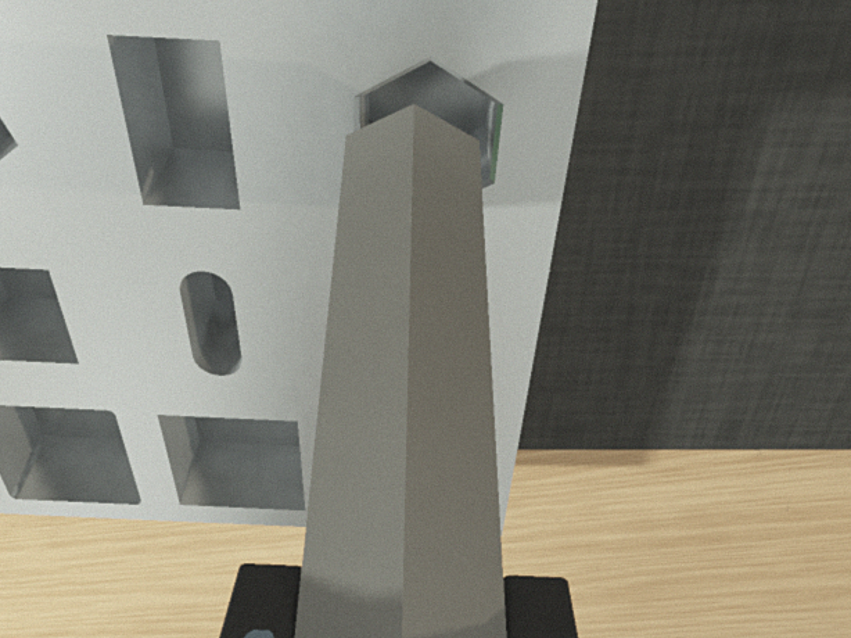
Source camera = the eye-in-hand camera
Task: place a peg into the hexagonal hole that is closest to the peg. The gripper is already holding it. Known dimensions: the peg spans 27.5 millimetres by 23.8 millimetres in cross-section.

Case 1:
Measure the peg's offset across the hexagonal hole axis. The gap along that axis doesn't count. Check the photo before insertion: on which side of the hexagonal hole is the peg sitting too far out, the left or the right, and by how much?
The left, 2.5 mm
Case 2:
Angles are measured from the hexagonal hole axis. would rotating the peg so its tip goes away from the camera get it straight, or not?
yes
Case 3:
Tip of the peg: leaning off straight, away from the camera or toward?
Toward
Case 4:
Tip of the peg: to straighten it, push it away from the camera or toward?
Away
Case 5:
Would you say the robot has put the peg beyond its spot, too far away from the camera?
Yes
